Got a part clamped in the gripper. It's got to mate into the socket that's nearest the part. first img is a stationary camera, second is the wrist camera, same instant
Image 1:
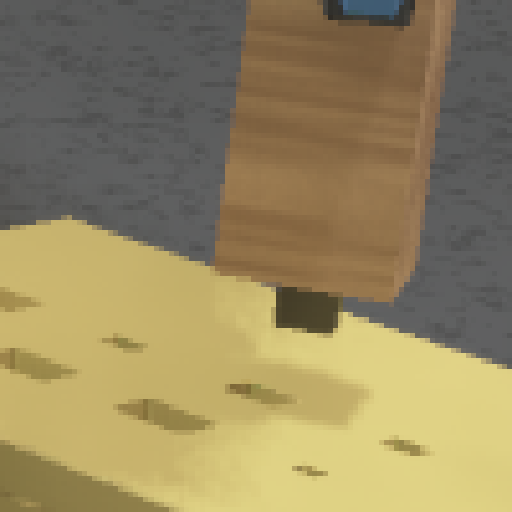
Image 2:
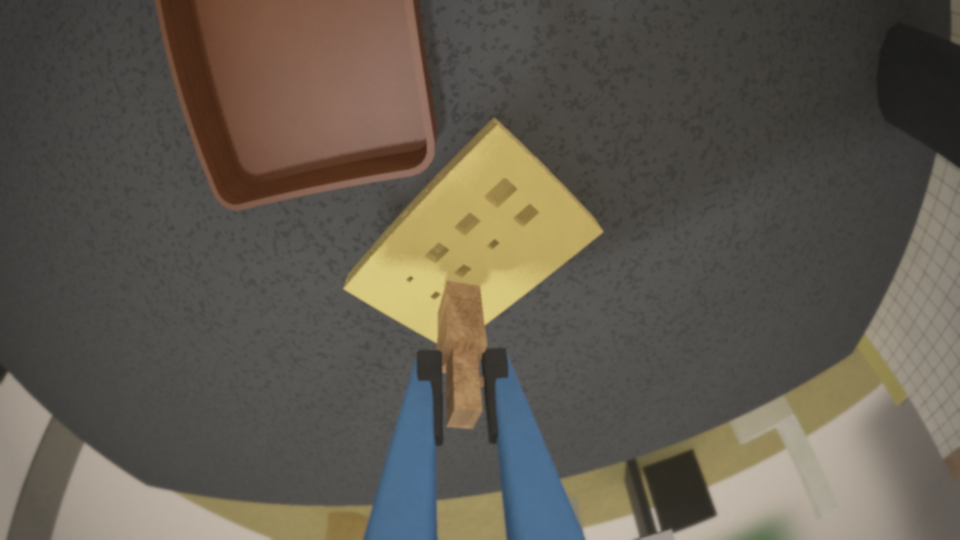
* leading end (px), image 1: (305, 326)
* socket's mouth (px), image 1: (260, 393)
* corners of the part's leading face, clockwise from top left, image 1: (279, 316), (339, 326), (332, 336), (272, 326)
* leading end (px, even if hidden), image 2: (458, 289)
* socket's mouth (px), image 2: (462, 271)
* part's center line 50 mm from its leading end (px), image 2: (462, 387)
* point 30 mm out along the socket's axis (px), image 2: (465, 319)
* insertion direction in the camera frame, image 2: [-0.07, -0.61, 0.79]
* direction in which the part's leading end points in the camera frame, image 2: [-0.07, -0.61, 0.79]
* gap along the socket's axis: 8.7 mm
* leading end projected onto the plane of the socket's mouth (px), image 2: (457, 277)
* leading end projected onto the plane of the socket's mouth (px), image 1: (294, 404)
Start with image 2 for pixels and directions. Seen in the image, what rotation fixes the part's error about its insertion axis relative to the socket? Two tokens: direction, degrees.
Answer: clockwise 28.7
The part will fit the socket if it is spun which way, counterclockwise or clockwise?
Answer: clockwise
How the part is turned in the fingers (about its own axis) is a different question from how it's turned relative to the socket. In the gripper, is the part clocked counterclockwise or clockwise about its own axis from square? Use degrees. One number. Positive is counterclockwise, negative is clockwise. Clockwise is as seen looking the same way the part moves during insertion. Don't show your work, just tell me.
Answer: -13.9
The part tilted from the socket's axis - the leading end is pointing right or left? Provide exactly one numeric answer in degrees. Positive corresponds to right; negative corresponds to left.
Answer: 0.0
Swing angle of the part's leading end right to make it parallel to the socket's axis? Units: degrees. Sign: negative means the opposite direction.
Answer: 0.0
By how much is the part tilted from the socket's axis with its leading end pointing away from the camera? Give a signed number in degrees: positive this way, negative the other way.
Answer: 0.0
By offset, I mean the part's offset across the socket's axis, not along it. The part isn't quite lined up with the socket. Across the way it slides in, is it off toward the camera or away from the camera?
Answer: away
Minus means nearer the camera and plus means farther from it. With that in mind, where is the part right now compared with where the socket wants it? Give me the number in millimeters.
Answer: +3.3 mm
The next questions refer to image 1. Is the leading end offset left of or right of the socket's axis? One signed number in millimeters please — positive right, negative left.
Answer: 3.6
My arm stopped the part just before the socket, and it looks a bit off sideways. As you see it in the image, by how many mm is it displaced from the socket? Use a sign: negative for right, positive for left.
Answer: -3.6 mm
